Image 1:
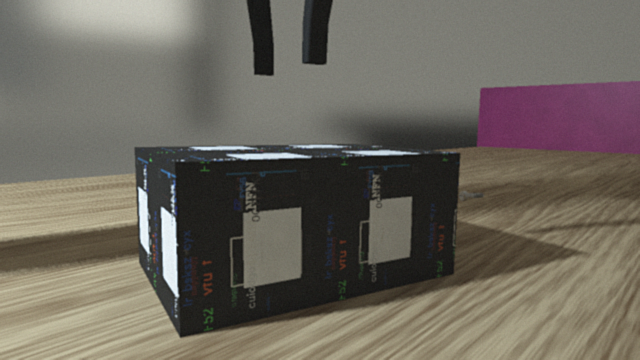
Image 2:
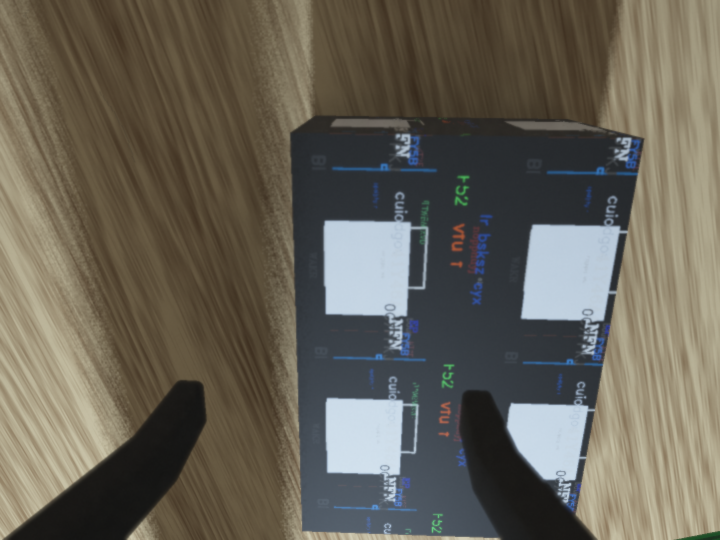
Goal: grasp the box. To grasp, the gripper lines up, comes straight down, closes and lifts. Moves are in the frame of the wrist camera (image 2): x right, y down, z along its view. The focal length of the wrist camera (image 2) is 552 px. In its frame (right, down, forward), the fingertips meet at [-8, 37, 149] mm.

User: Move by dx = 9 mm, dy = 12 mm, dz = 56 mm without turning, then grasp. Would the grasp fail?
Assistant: Yes.

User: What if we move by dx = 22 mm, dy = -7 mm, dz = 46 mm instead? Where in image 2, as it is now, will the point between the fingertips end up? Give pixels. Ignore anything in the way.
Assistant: [402, 355]

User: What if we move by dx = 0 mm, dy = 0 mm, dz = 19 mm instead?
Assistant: [335, 392]

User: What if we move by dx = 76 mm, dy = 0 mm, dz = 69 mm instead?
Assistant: [532, 364]

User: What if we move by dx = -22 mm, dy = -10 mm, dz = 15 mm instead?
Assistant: [260, 362]

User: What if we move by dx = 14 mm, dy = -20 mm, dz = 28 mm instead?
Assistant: [381, 323]

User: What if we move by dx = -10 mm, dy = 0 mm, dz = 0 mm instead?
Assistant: [294, 408]

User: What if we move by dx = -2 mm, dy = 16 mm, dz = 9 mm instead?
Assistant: [327, 455]

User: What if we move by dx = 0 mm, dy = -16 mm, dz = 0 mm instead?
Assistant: [332, 349]
